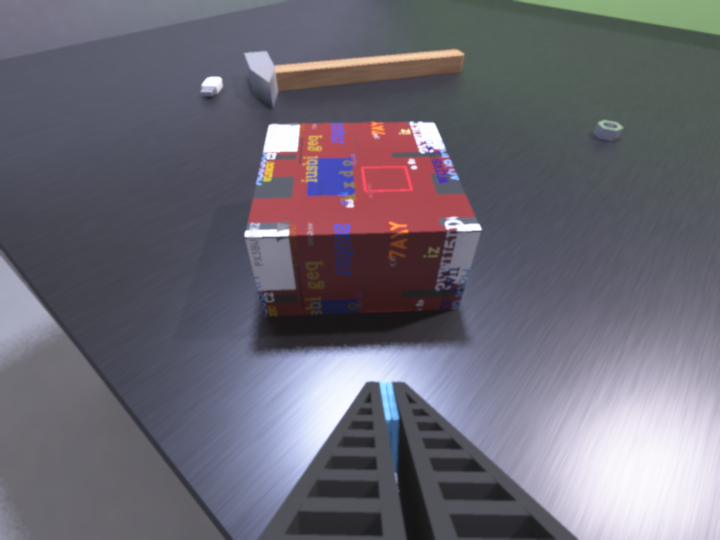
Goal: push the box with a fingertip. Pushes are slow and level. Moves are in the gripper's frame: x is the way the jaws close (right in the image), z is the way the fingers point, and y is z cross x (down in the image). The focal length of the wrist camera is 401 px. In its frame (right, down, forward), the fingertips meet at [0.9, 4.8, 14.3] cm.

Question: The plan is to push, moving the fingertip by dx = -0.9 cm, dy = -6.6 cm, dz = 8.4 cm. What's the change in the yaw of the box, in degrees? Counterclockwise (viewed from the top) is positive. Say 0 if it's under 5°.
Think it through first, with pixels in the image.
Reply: The push goes from [384, 404] to [361, 221].
In the image, it goes mostly up.
The center of mass is at [357, 209]. Projected to the push's height, it's at [357, 198].
The push's line passes through the center of mass.
Pushing up, through the center of mass, slides it with almost no turn.
Answer: 0

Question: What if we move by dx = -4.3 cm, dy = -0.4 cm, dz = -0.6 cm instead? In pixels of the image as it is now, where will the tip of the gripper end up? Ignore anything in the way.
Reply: [261, 398]

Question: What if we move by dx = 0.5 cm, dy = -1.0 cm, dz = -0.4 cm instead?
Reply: [400, 380]

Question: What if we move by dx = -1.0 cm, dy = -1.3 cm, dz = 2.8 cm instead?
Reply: [357, 345]
